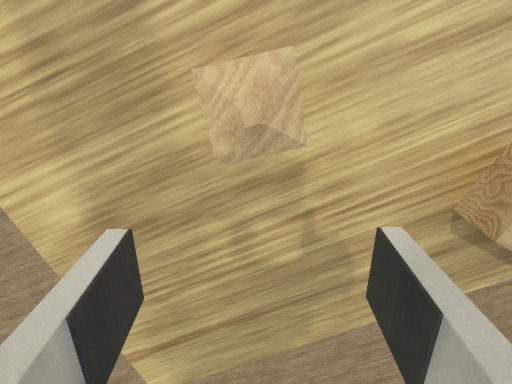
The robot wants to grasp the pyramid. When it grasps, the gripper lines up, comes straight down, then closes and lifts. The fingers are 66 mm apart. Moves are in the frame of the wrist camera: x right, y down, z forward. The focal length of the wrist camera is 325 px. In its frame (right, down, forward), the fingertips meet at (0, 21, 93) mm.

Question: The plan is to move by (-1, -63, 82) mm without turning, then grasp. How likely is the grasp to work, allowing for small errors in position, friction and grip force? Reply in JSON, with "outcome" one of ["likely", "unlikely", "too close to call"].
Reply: {"outcome": "unlikely"}

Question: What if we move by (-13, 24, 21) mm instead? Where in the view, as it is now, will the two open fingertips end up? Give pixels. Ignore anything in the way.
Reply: (121, 320) and (311, 319)

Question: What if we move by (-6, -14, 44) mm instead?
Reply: (160, 207) and (318, 206)
